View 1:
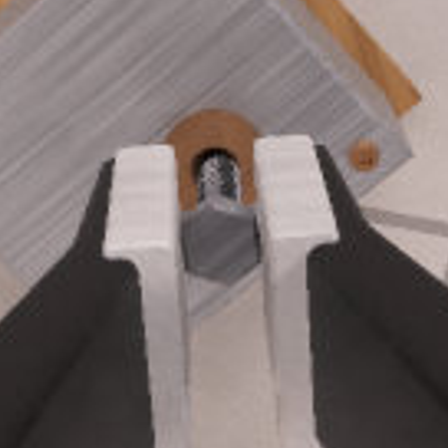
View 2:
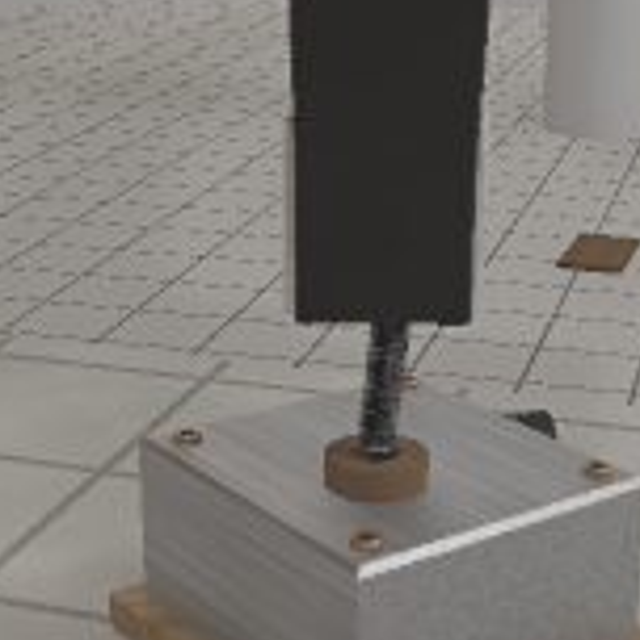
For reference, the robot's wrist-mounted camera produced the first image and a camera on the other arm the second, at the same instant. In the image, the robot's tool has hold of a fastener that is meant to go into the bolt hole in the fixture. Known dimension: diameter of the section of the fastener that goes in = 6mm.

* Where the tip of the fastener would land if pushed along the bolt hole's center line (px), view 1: [219, 171]
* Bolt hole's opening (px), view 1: [215, 170]
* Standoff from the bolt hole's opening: 1.5 mm
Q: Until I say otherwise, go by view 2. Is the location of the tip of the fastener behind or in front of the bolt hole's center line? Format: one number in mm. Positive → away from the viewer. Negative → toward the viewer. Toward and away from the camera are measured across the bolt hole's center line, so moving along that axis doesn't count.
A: -0.6
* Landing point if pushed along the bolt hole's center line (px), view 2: [374, 453]
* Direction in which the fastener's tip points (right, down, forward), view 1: [0.01, -0.16, 0.99]
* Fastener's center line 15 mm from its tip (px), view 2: [388, 345]
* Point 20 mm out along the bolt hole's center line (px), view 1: [219, 230]
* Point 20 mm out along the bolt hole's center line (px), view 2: [378, 320]
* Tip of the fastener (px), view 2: [375, 444]
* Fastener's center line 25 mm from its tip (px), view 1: [220, 233]
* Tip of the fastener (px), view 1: [219, 175]
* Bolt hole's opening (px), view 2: [376, 451]
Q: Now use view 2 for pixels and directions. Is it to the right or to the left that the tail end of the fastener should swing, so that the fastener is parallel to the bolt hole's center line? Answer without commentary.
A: Left
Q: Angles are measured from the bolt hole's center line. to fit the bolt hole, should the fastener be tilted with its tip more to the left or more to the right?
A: right
